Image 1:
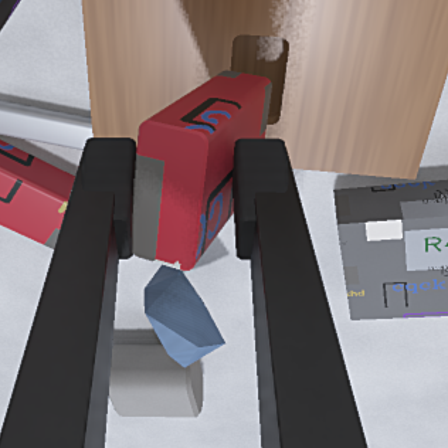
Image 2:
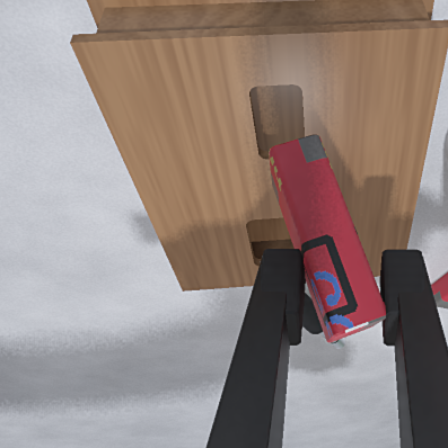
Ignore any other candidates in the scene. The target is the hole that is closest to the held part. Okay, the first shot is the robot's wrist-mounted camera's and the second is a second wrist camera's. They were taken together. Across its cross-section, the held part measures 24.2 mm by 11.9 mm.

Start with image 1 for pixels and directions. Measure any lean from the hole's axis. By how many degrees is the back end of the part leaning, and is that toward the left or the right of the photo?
15°, toward the left.
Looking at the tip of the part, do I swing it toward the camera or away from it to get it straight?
Toward
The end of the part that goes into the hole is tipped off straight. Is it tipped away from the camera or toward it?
away
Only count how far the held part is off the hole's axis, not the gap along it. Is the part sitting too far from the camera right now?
Yes
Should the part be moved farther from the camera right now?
No
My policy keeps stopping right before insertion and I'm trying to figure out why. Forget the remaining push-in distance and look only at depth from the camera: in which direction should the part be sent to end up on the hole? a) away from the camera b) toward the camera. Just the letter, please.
b
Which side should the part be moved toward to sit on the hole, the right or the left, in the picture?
right
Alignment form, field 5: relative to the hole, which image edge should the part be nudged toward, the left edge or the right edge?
Right edge
